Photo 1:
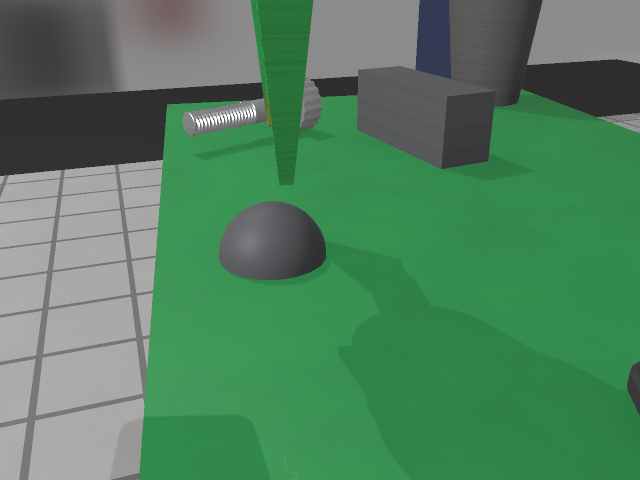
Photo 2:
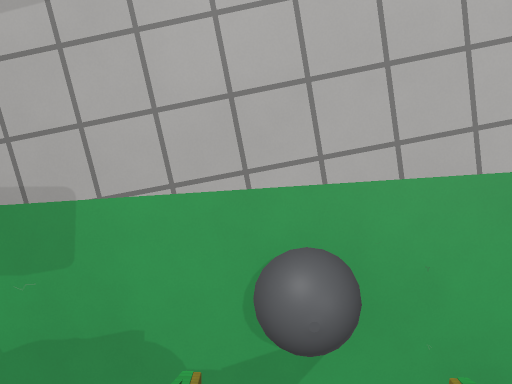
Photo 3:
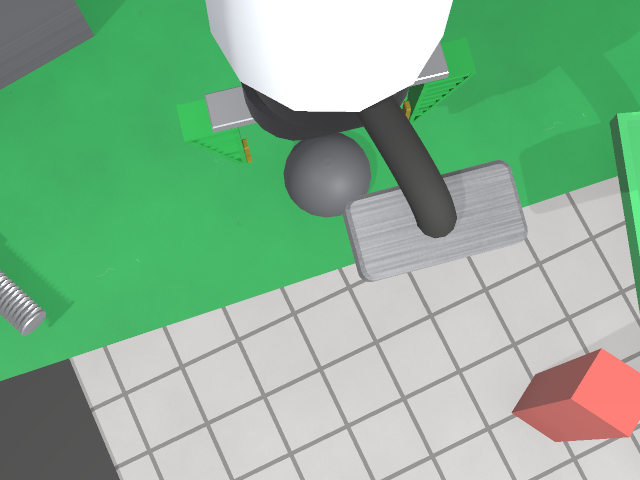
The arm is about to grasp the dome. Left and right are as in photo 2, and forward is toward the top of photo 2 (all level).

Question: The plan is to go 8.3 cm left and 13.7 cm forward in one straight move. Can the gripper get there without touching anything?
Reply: No
